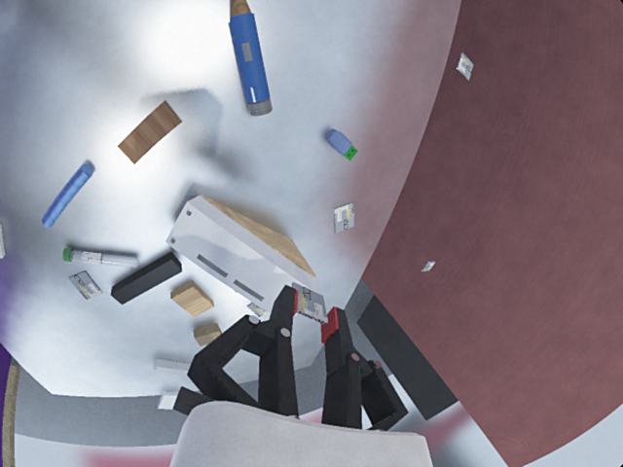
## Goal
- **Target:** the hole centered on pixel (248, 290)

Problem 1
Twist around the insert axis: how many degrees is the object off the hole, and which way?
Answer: 9.7°, counterclockwise
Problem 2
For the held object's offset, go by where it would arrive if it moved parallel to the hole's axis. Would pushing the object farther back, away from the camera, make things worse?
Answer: No
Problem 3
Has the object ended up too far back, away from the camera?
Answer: No
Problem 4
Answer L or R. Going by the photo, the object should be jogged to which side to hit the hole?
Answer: L
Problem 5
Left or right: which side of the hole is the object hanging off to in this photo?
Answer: right
